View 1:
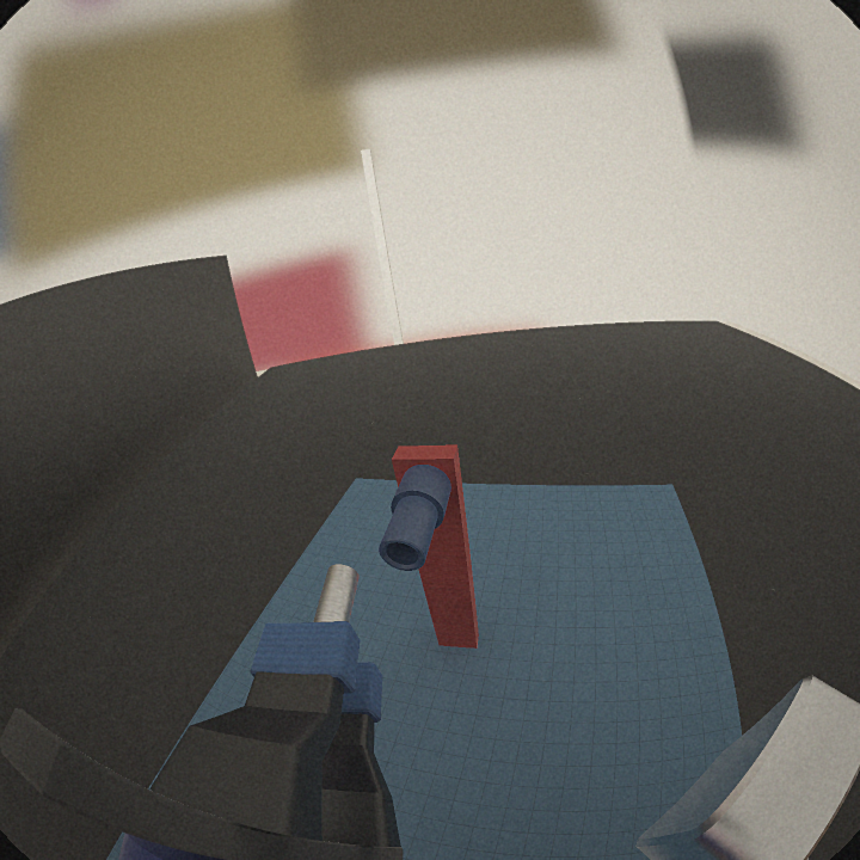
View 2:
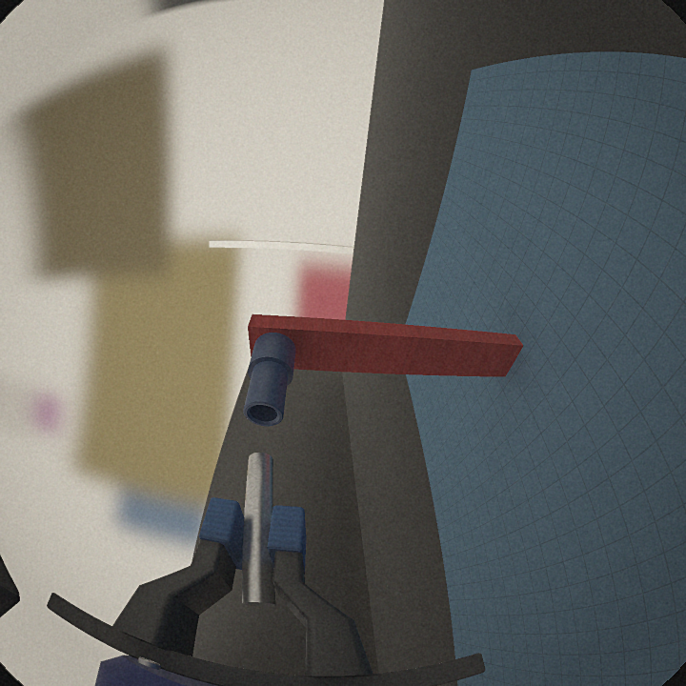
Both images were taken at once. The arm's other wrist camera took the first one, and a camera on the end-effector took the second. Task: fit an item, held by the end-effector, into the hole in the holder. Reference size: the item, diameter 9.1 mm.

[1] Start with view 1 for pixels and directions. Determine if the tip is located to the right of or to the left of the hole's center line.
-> left
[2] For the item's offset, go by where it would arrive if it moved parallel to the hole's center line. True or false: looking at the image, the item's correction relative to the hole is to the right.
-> True
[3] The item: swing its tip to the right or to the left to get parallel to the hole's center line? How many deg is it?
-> 9° right
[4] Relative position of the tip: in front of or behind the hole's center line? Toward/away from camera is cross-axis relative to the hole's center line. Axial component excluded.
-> behind
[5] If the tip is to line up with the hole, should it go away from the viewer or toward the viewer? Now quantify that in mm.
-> 6.1 mm toward
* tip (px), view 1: [343, 573]
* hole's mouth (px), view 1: [401, 556]
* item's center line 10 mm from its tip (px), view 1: [336, 602]
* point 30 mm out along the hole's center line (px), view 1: [369, 643]
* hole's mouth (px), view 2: [263, 415]
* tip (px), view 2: [260, 459]
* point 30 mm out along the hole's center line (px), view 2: [251, 496]
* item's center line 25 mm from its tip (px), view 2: [258, 521]
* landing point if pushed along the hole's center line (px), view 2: [263, 437]
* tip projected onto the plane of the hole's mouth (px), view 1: [355, 550]
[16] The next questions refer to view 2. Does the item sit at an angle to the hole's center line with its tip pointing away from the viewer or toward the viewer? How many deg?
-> 9° away
